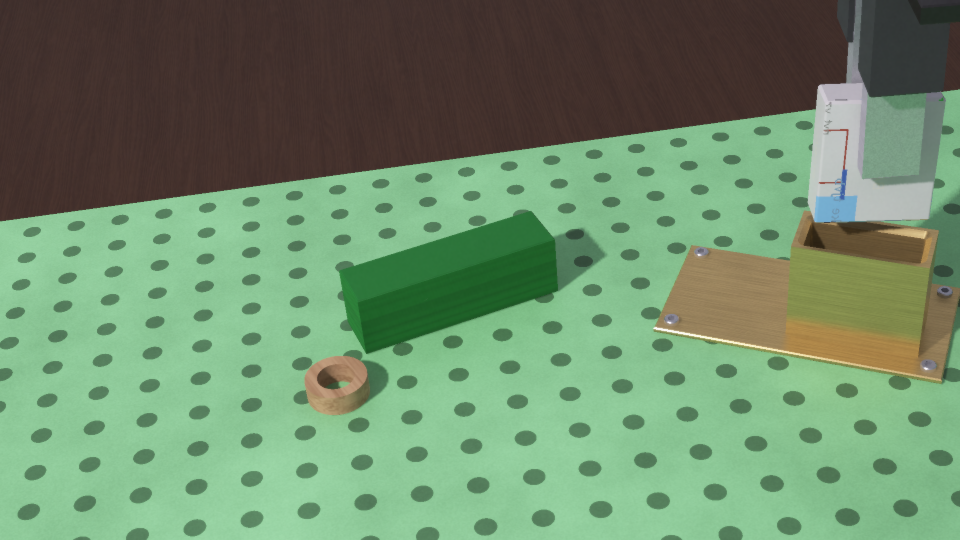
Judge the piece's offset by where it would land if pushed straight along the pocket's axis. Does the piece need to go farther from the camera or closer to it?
Closer to the camera, by 2.9 mm.

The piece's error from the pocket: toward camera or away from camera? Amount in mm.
Away from camera, 2.9 mm.

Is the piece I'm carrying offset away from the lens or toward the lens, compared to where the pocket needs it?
It's offset away from the lens.

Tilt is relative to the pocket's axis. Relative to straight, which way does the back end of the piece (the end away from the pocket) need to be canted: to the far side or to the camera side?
Camera side

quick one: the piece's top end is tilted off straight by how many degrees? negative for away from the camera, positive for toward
-6°

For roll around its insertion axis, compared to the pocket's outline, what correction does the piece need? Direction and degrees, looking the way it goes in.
Clockwise 21°

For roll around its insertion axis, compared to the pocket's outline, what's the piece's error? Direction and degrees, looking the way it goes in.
Counterclockwise 21°

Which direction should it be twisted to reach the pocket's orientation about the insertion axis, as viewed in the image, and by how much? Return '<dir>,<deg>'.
clockwise,21
